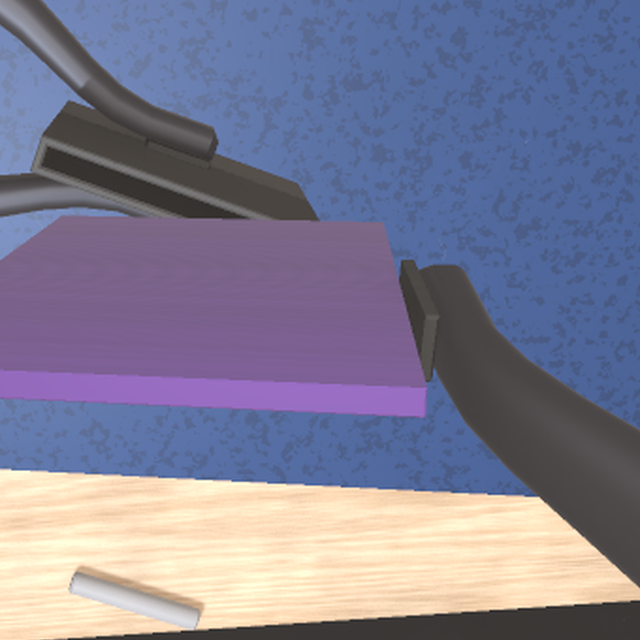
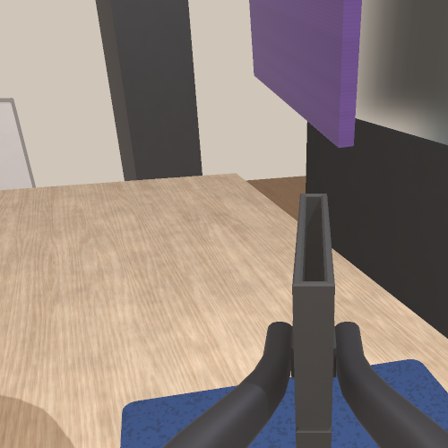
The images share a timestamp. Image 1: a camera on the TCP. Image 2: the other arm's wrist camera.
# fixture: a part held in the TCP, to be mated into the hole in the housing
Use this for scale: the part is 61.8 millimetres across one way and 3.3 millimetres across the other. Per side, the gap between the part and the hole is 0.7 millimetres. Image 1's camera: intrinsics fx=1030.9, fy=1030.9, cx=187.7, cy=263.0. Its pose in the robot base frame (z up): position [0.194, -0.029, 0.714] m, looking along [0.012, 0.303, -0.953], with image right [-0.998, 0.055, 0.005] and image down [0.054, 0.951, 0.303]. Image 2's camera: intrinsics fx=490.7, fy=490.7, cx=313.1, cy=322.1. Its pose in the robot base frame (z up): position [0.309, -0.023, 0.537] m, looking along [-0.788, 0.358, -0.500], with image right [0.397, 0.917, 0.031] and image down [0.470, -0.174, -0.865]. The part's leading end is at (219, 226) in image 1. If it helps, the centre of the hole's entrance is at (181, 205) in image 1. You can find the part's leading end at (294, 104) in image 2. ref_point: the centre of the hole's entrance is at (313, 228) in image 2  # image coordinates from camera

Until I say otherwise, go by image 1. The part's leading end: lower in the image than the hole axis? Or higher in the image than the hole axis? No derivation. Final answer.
Higher
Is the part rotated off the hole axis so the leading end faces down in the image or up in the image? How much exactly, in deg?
Down, 3 degrees
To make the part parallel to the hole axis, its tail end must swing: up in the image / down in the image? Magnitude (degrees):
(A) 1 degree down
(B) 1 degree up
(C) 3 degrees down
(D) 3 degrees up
C
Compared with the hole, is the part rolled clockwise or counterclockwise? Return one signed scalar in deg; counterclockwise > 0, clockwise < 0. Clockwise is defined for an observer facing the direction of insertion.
+21
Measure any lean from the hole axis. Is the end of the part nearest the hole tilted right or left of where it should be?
right
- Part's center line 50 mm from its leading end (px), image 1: (183, 293)
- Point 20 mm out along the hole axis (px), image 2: (313, 147)
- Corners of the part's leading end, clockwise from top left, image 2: (253, 76), (265, 75), (353, 146), (338, 148)
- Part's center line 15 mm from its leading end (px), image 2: (293, 32)
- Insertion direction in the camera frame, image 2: [0.00, 0.87, 0.50]
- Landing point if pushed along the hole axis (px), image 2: (296, 220)
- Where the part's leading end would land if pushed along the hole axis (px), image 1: (213, 195)
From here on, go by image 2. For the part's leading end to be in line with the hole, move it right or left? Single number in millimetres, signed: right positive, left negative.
+4
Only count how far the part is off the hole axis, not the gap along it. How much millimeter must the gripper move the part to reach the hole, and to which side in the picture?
4 mm to the right
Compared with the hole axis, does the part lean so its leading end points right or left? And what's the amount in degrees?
0 degrees
